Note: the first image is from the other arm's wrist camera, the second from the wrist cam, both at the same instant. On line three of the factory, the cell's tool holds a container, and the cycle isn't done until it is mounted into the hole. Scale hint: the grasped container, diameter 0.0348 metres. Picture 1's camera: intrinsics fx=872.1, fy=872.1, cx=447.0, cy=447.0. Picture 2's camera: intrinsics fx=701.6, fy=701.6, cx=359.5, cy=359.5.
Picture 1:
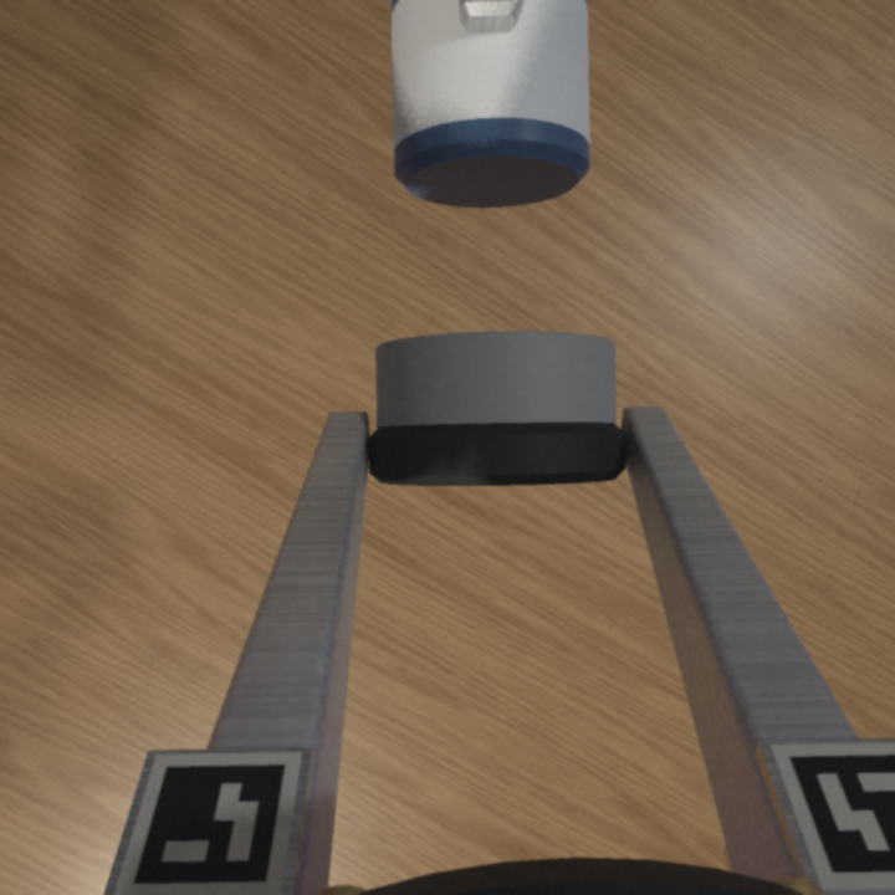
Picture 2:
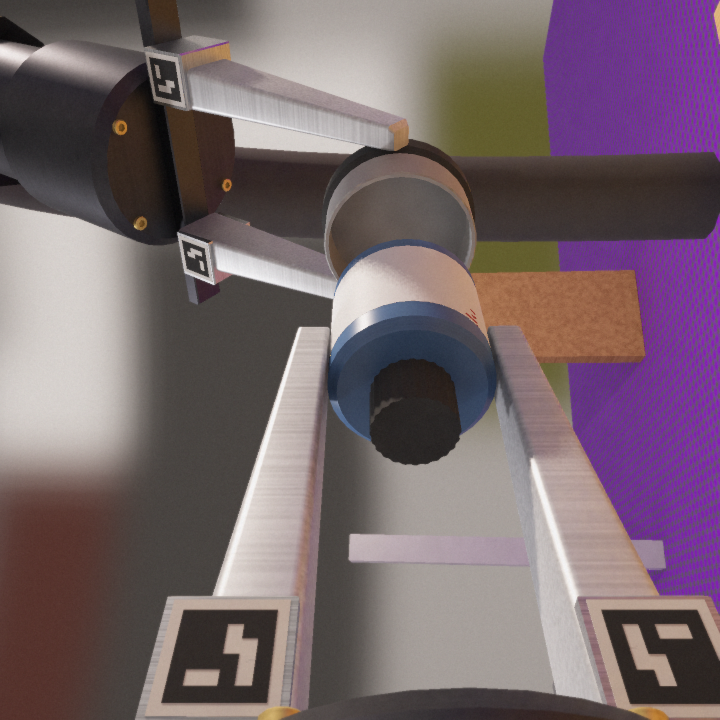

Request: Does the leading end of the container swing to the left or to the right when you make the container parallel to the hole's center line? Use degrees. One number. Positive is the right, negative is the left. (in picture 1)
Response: 0
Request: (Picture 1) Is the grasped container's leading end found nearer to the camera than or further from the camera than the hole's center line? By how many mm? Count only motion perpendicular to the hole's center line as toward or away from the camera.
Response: 0 mm
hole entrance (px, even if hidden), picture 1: [494, 346]
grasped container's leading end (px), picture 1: [491, 184]
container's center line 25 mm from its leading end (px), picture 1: [489, 44]
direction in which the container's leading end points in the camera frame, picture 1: [0.02, 1.00, 0.00]
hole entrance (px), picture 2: [400, 245]
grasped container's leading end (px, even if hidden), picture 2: [404, 299]
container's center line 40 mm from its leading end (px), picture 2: [413, 403]
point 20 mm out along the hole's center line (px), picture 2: [403, 281]
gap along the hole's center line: 29 mm
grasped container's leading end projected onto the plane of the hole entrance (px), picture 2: [400, 245]
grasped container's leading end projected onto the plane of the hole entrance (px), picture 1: [494, 346]
